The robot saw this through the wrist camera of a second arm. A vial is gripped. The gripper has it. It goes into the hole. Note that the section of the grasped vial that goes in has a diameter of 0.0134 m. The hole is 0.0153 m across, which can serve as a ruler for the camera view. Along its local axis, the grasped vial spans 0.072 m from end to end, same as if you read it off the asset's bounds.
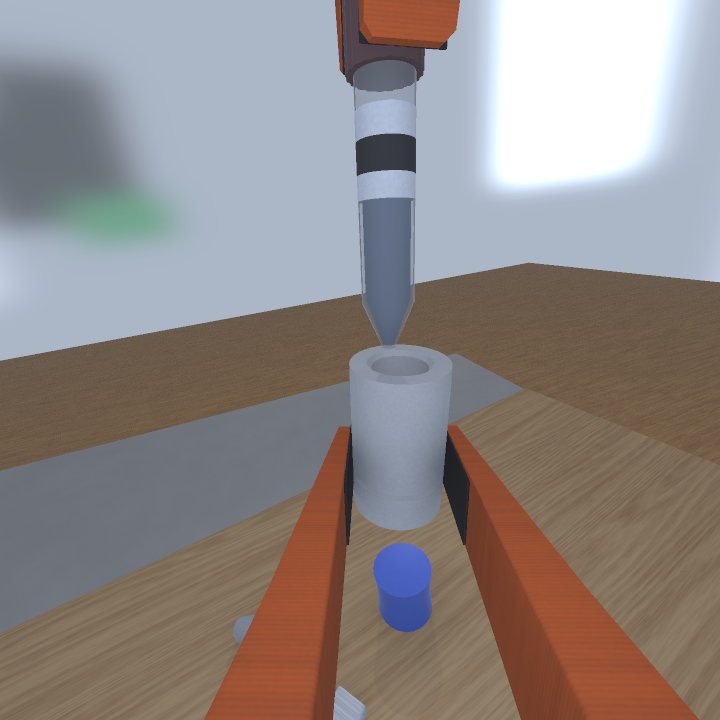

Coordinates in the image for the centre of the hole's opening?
(400, 361)

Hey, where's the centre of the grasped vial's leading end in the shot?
(388, 346)

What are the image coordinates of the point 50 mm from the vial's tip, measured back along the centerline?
(385, 130)

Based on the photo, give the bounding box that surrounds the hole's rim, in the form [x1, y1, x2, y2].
[371, 351, 429, 373]

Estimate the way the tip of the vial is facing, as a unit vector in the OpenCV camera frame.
[0.04, 0.95, 0.32]

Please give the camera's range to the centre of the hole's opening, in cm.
9.3 cm

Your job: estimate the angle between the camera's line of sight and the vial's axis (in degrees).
73°

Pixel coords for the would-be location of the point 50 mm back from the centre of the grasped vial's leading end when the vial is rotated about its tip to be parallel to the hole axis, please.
(390, 126)

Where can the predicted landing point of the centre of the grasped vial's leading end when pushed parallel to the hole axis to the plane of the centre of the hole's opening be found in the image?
(388, 359)

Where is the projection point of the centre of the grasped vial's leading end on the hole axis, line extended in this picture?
(400, 349)

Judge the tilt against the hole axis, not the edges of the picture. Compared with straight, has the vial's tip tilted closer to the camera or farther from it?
Closer to the camera.

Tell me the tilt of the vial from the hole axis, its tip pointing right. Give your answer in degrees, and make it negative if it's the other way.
1

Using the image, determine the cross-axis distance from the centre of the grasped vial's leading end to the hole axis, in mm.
3.5 mm
